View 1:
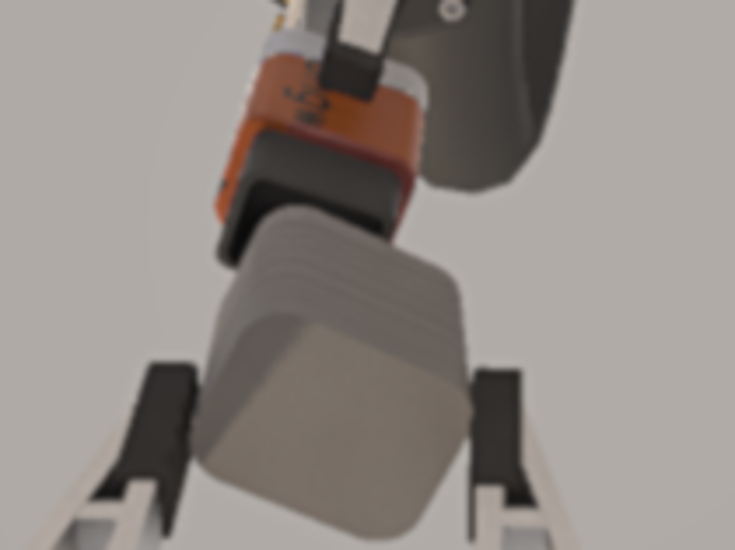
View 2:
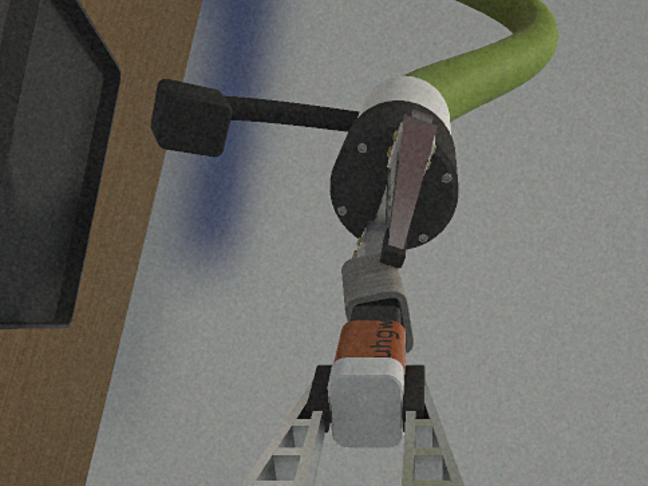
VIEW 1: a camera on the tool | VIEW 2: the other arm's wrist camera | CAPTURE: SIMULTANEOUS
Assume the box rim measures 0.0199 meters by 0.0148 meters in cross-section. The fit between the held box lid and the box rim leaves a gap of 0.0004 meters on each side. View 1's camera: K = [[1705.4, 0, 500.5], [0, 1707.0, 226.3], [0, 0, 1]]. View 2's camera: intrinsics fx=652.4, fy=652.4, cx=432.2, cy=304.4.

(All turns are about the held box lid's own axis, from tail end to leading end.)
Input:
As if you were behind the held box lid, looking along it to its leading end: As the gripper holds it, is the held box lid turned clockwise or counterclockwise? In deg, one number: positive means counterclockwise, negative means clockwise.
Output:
-27

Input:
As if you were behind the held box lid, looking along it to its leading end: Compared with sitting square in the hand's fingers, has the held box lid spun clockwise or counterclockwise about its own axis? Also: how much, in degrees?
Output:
Clockwise, 27°

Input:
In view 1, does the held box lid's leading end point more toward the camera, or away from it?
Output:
Away

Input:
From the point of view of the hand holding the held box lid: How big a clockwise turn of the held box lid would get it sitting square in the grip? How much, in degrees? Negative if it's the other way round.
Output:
-27
